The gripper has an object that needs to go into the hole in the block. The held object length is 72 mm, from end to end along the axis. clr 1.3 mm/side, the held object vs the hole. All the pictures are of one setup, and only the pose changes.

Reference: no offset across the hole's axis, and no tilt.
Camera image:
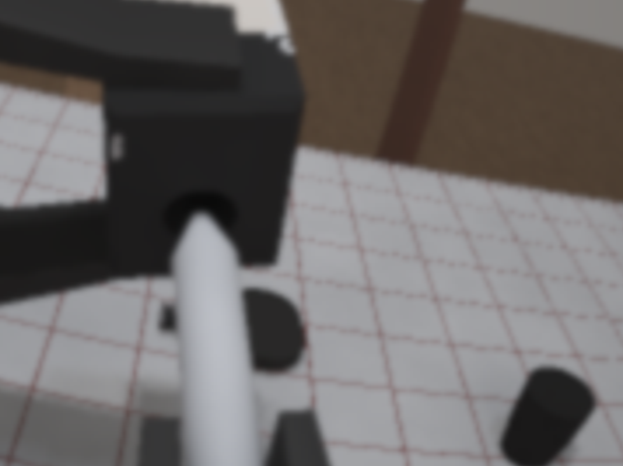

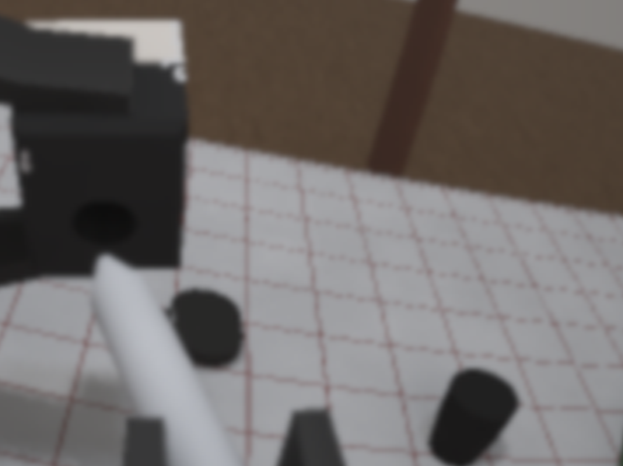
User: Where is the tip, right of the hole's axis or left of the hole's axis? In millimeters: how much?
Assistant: 0.2 mm right

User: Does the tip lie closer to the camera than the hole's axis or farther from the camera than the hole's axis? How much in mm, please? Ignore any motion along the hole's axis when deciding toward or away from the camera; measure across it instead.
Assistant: 6.8 mm closer

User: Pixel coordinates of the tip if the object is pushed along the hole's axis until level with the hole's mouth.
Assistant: [106, 200]

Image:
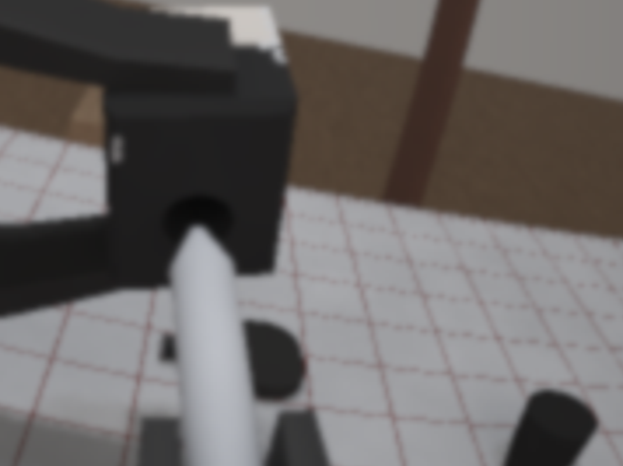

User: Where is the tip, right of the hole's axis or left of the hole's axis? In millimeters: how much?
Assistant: 0.3 mm left

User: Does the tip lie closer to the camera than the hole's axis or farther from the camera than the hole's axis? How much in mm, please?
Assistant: 0.3 mm farther

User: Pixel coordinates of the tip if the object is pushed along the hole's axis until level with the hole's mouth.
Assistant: [196, 223]

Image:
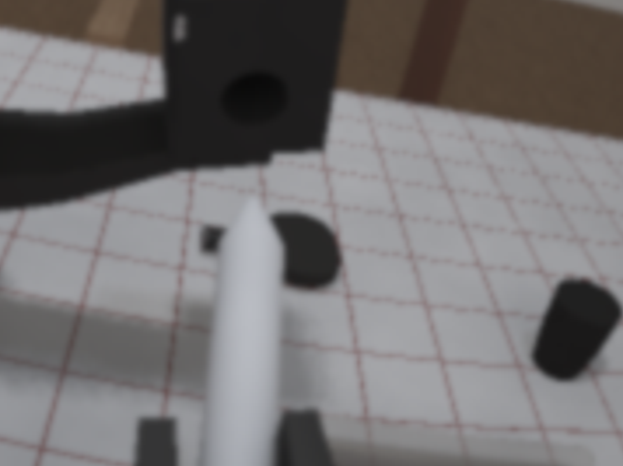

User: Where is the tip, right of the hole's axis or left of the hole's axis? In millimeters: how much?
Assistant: 3.8 mm left

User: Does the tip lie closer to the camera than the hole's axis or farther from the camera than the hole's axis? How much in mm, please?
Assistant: 5.0 mm farther

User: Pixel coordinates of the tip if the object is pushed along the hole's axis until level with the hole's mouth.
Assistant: [239, 121]

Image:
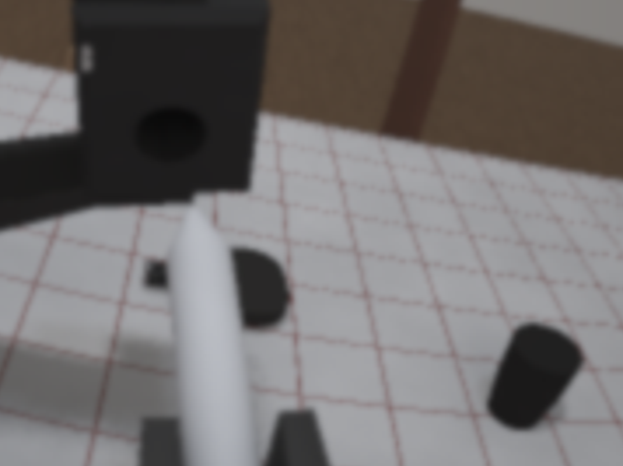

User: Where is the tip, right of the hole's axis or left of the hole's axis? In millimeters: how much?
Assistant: 3.0 mm right

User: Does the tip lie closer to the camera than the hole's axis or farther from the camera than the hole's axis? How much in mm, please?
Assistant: 8.9 mm farther

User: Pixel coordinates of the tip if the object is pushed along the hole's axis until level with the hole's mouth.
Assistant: [189, 169]

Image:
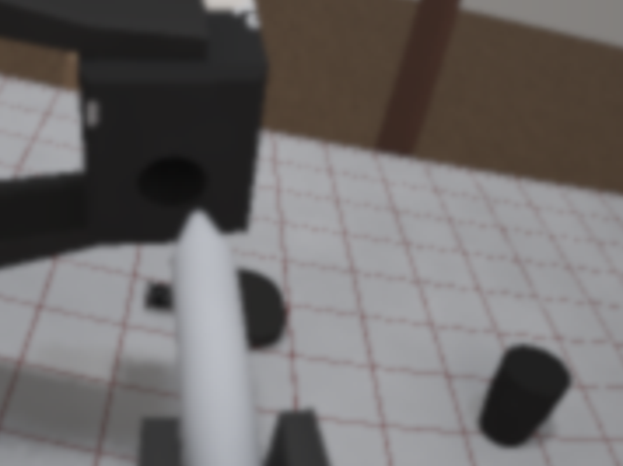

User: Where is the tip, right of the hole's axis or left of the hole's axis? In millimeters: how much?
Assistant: 4.2 mm right

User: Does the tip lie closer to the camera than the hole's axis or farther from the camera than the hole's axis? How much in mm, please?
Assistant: 1.0 mm closer

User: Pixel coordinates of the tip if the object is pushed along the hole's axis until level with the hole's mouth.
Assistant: [193, 176]

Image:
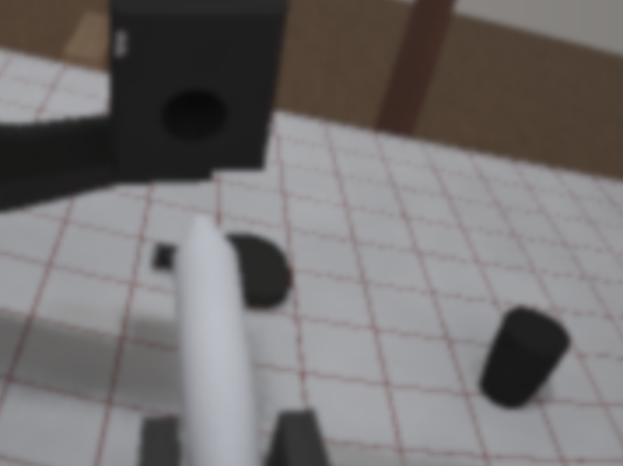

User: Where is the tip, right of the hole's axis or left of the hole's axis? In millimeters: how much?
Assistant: 0.8 mm left

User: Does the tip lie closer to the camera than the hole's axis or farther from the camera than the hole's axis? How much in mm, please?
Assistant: 4.5 mm farther

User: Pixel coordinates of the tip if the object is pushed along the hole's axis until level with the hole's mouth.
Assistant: [191, 133]

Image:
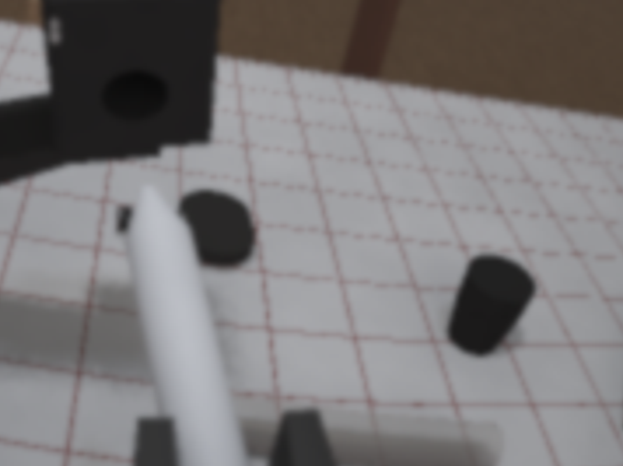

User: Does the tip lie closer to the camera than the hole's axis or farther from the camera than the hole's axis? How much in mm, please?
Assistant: 2.6 mm closer

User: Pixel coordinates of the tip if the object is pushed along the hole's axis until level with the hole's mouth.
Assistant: [134, 86]
